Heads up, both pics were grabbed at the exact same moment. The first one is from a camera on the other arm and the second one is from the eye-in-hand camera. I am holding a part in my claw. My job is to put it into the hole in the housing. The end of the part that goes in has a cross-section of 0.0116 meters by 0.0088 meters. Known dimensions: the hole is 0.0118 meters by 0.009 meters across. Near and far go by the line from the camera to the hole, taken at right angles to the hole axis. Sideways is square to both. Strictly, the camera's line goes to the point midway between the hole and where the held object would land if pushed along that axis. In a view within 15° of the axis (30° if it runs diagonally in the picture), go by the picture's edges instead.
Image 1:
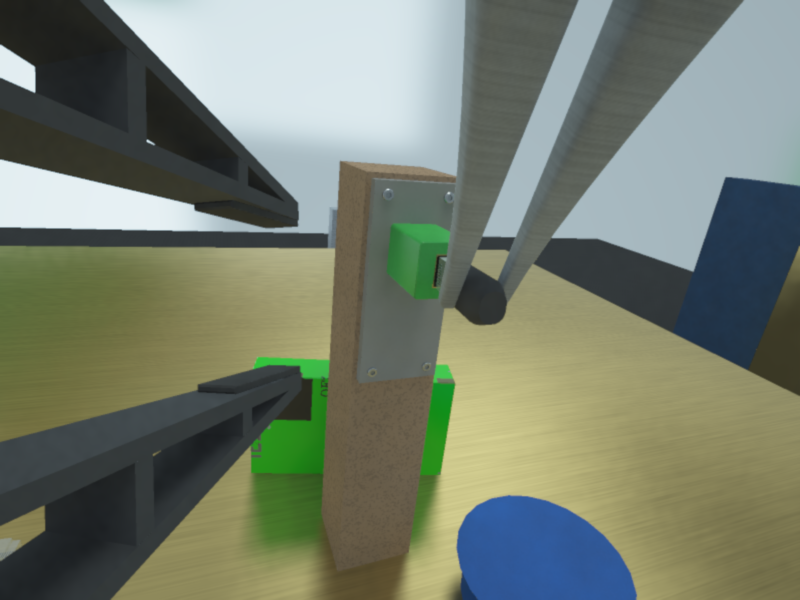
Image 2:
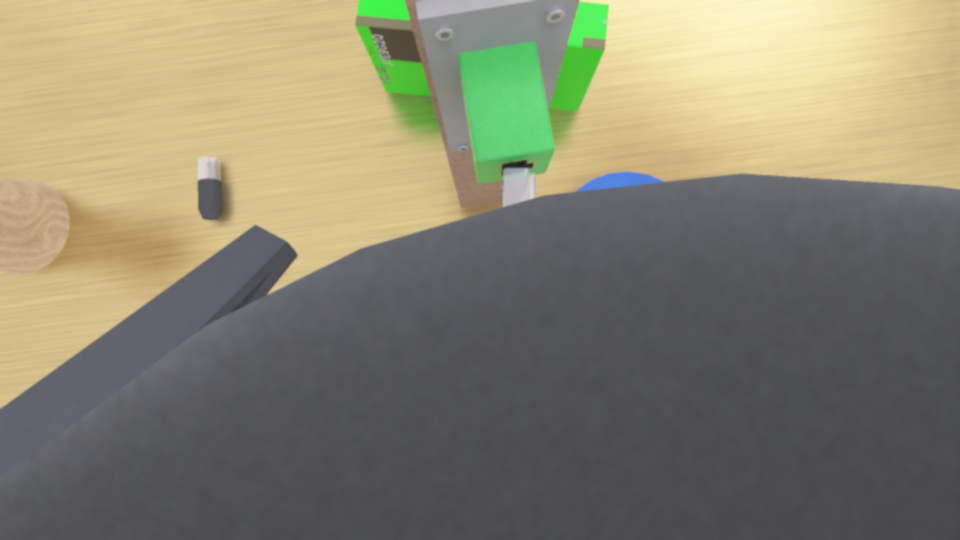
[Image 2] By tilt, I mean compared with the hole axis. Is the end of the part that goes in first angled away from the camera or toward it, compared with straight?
away
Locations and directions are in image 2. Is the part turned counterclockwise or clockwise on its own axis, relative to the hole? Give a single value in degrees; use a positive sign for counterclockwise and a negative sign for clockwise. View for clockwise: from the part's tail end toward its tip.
0
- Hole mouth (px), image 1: (443, 271)
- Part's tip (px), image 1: (446, 273)
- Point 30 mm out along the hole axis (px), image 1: (486, 301)
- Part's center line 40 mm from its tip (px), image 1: (491, 307)
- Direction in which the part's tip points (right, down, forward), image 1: [-0.22, -0.29, 0.93]
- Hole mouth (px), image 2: (513, 168)
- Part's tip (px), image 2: (514, 175)
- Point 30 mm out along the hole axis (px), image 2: (531, 273)
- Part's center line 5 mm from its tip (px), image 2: (515, 192)
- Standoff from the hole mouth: 2.1 mm
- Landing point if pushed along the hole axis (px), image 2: (513, 168)
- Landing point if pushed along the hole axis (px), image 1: (443, 271)
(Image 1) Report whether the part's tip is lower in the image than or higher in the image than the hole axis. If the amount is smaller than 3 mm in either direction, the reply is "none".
none
